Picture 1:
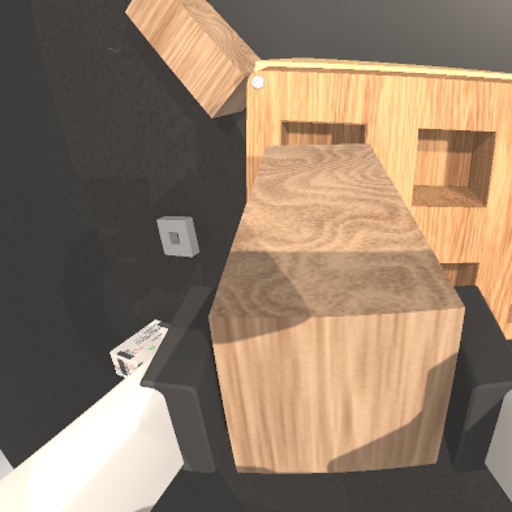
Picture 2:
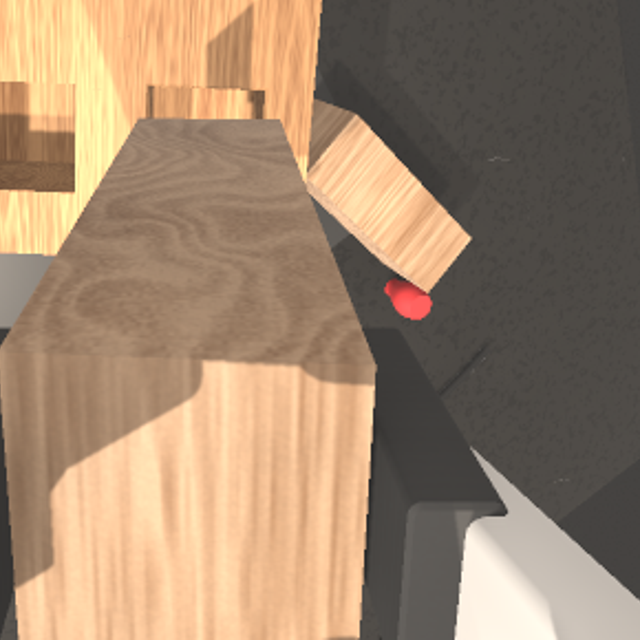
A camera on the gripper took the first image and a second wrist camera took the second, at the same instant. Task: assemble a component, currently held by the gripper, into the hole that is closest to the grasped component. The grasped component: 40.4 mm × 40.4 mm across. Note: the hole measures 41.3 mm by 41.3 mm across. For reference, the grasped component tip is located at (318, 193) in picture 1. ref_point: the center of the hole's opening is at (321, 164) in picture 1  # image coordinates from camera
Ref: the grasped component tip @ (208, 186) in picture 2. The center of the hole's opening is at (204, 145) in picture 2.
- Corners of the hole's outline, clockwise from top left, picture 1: (280, 121), (365, 125), (360, 205), (279, 201)
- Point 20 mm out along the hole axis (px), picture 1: (320, 176)
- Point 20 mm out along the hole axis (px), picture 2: (206, 161)
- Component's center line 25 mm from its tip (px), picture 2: (206, 217)
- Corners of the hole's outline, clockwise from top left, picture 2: (149, 86), (265, 91), (257, 201), (145, 196)
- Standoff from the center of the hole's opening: 45 mm
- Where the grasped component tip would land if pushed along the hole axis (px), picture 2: (204, 145)
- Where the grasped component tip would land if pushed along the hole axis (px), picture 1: (321, 164)
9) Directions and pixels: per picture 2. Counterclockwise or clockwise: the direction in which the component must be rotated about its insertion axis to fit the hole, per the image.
clockwise
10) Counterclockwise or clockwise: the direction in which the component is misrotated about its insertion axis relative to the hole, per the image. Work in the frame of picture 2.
counterclockwise
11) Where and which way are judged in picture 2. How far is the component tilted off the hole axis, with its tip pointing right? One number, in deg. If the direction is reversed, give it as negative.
3
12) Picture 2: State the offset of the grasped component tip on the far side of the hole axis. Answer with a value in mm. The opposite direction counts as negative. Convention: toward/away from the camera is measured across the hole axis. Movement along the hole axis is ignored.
0
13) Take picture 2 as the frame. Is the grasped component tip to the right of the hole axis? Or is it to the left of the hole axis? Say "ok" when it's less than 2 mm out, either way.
ok
